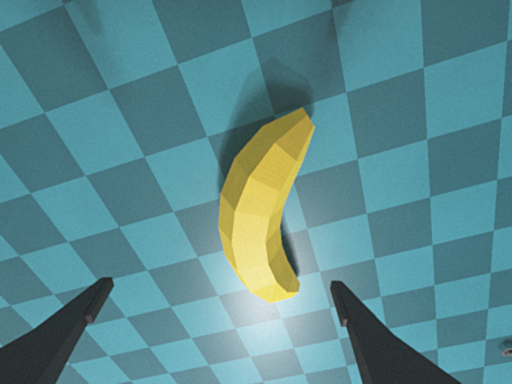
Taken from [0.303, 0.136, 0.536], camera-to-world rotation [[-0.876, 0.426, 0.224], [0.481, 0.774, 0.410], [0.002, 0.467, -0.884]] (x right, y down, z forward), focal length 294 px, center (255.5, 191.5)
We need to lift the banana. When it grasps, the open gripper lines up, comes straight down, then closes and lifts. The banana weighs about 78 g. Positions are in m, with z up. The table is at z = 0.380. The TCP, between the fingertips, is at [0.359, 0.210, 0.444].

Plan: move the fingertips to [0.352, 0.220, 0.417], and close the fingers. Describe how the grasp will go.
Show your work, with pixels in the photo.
Open fingertips: [161, 249] and [339, 252]
Their height above the table: 0.037 m
Way in: clear.
Between the pads: nothing. They close 0.006 m short of it.
Answer: The fingers miss it, and close on air.

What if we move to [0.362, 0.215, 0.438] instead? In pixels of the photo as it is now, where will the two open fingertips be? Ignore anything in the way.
[121, 280] and [324, 283]

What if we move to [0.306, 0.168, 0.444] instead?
[153, 136] and [435, 142]

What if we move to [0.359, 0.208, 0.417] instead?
[134, 239] and [316, 242]

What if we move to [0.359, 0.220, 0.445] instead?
[129, 298] and [339, 301]
